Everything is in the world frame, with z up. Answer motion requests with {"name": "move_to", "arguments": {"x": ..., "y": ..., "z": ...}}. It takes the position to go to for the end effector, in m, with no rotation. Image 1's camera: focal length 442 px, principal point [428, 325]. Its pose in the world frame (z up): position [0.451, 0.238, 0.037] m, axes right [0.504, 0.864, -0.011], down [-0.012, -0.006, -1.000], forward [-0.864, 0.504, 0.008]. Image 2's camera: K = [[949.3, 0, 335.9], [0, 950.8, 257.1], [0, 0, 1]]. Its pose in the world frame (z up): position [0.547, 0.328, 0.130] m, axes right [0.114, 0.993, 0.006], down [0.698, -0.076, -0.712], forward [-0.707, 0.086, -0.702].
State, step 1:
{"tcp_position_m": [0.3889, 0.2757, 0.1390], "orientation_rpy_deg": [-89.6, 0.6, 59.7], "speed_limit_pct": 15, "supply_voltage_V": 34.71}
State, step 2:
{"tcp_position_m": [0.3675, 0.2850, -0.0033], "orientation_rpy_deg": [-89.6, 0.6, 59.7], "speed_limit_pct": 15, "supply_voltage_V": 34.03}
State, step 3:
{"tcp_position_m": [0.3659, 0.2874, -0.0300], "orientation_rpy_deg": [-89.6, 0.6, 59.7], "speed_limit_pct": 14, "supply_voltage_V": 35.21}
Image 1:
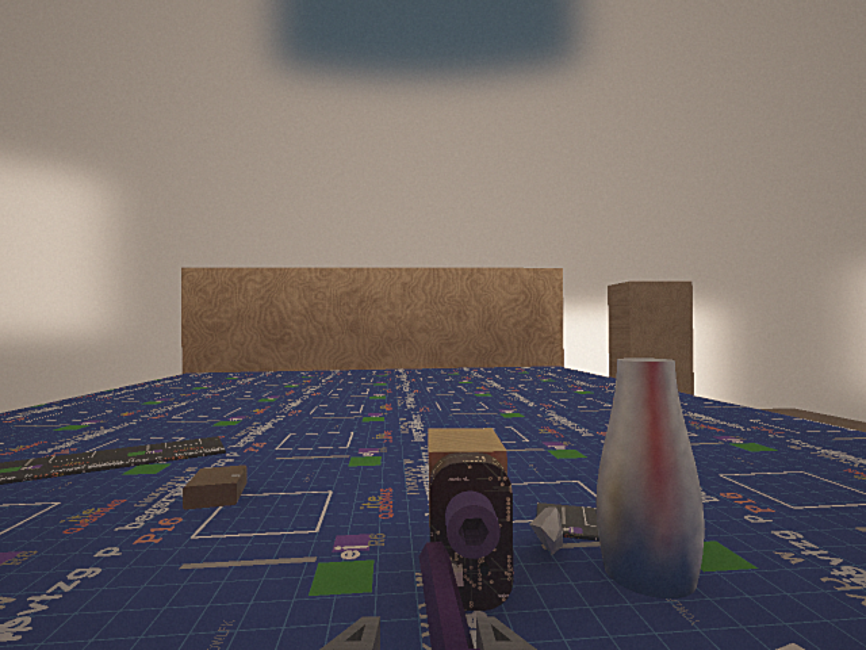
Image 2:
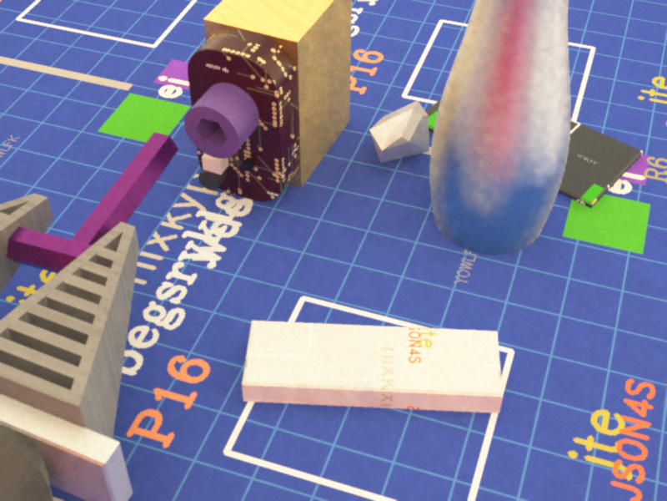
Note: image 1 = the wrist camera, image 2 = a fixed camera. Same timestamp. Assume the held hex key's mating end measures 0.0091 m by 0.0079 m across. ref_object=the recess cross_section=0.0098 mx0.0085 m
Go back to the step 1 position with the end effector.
{"name": "move_to", "arguments": {"x": 0.3889, "y": 0.2757, "z": 0.1390}}
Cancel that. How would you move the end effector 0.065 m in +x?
{"name": "move_to", "arguments": {"x": 0.4309, "y": 0.2874, "z": -0.0300}}
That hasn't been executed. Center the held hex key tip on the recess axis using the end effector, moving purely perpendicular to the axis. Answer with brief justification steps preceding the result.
Now at [0.3659, 0.2874, -0.0300]
Move by [0.0063, 0.0107, 0.0044]
x: 0.3659 + 0.0063 = 0.3722
y: 0.2874 + 0.0107 = 0.2981
z: -0.0300 + 0.0044 = -0.0256
Final answer: {"name": "move_to", "arguments": {"x": 0.3722, "y": 0.2981, "z": -0.0256}}
